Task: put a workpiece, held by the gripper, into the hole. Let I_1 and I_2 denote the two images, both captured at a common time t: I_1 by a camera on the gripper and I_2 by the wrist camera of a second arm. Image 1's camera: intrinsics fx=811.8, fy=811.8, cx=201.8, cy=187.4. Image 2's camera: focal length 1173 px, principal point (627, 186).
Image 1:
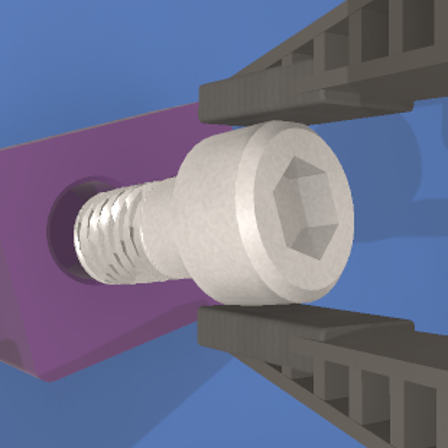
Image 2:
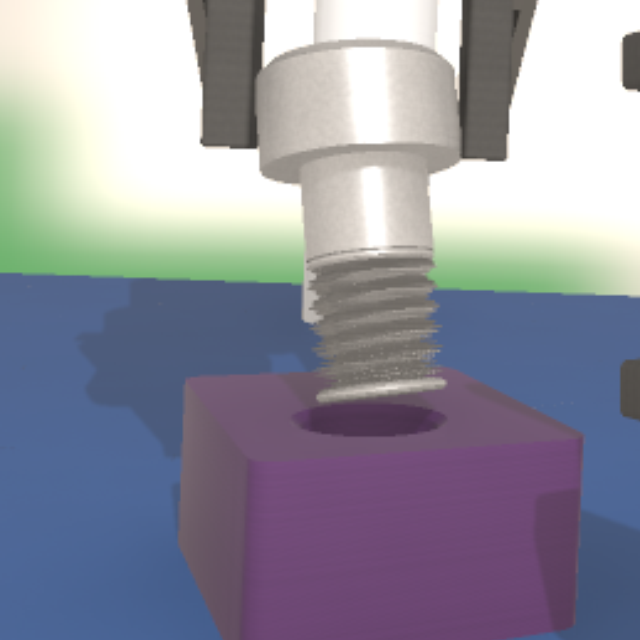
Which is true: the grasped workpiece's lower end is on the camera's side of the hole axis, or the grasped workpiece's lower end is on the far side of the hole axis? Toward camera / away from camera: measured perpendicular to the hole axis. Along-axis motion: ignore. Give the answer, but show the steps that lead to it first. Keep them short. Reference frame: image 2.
Image 2: tip at (382, 395), hole at (370, 418)
Image 1: tip at (109, 238), hole at (97, 230)
Let g be the gap along the axis, d the offset away from image 2's camera, and s the offset to the right in image 2
s ≈ 1.7 mm
In image 2 it looks 3.4 mm out along the axis: 0.98 g + 0.21 d = 3.4
In image 1 it looks 2.5 mm out along the axis: 0.43 g + 0.9 d + 0.03 s = 2.5
Solving: g = 3.2 mm, d = 1.2 mm
So: Far side
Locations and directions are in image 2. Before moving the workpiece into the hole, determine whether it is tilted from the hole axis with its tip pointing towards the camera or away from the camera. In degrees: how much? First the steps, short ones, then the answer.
If it were straight, the workpiece would be seen about 79° from end-on
It's seen about 91° from end-on
Its tail end leans 91 - 79 = 12° away from the camera, so its tip points towards the camera
So: 12 degrees towards
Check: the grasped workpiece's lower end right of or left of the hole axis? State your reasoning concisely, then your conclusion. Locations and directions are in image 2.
Tip at (382, 395), hole at (370, 418)
Gap along the axis ≈ 3.3 mm
Pushed straight in, it lands at (381, 417)
Its miss has a component of 11.2 px right
Scale that way ≈ 6.77 px/mm
Offset = 11.2 / 6.77 = 1.7 mm
So: Right
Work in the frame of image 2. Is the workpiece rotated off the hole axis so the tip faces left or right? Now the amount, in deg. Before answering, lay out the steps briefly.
Tip at (382, 395)
50 mm back along its center line: (356, 76)
If it were straight, that would be at (397, 64)
The difference has a component of 41.2 px left
At about 6.61 px/mm, that's 41.2 / 6.61 = 6.2 mm
Its tail end leans asin(6.2 / 50) = 7° that way, so its tip points right
So: 7 degrees right
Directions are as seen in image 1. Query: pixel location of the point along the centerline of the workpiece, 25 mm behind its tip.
(193, 225)
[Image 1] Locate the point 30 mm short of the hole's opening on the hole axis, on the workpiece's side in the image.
(170, 233)
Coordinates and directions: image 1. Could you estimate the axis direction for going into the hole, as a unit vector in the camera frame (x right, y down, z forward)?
[-0.54, 0.02, 0.84]
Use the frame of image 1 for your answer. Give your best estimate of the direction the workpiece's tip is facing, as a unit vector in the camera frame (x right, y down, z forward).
[-0.71, 0.14, 0.69]
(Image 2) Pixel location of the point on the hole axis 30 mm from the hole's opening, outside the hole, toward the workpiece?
(379, 218)
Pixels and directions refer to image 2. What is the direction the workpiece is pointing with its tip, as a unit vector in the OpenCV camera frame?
[0.12, 0.98, -0.17]
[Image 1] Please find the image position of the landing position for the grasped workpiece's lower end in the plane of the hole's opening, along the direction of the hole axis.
(102, 238)
